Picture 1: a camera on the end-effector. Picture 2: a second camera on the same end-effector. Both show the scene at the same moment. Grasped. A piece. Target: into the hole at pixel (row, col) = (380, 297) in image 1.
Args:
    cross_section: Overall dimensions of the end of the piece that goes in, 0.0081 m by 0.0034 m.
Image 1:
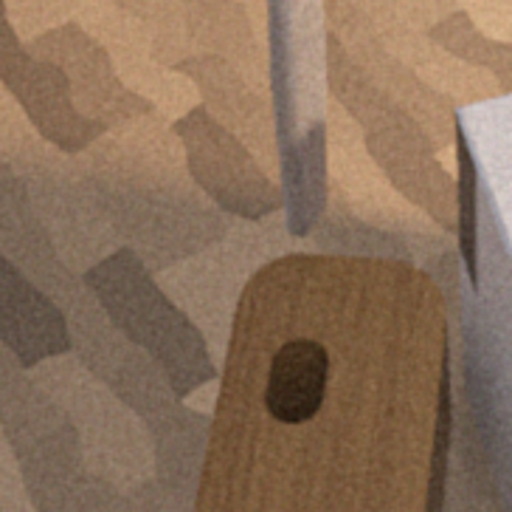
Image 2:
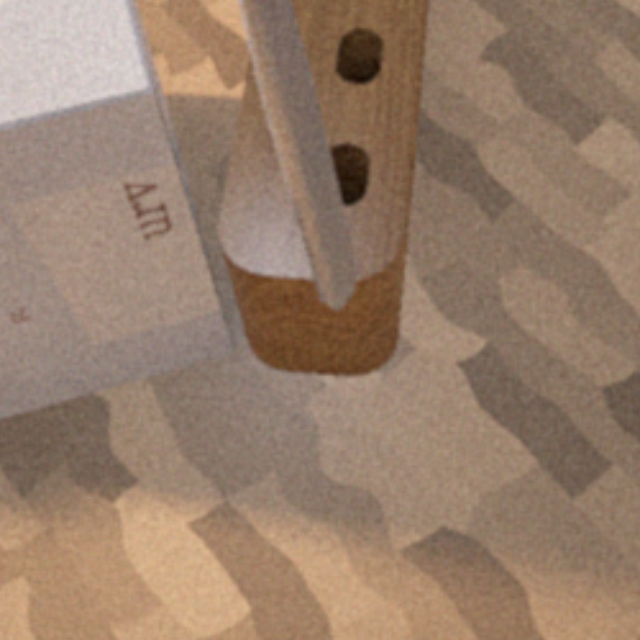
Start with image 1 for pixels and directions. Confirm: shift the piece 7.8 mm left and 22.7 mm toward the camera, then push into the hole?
Not yet. Tilt the piece's back end 4 degrees left and 10 degrees away from the camera, pivoting on its bottom. Turn it 25 degrees counterclockwise, as seen from its back end. Then make that move, and guide it straight in.
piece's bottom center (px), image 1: (307, 224)
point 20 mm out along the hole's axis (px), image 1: (273, 314)
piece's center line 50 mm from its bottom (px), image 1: (295, 32)
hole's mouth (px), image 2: (344, 174)
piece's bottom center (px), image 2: (342, 298)
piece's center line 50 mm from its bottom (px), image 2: (275, 44)
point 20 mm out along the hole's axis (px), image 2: (340, 97)
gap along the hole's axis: 1.6 mm
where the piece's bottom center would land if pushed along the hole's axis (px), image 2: (342, 302)
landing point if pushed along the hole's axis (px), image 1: (308, 229)
